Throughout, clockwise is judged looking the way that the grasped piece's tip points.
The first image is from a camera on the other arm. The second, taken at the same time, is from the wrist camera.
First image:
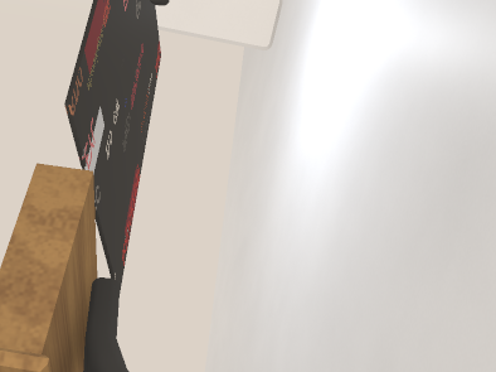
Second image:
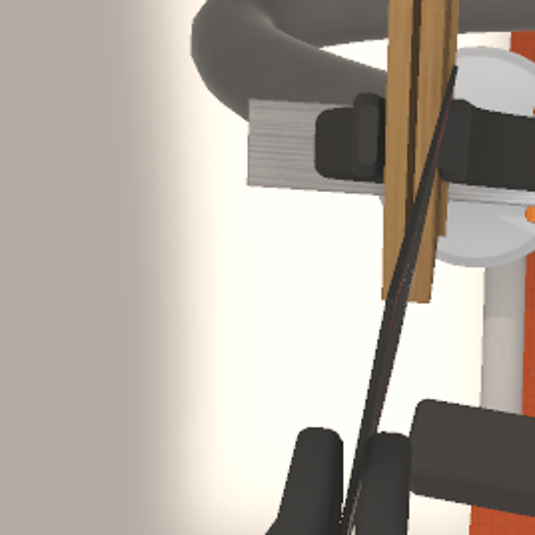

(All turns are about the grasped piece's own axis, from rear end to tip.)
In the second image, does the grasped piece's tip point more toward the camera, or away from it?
Away

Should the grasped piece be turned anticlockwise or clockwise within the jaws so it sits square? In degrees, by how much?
Anticlockwise, 8.9°

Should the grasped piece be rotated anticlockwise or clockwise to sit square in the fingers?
Anticlockwise
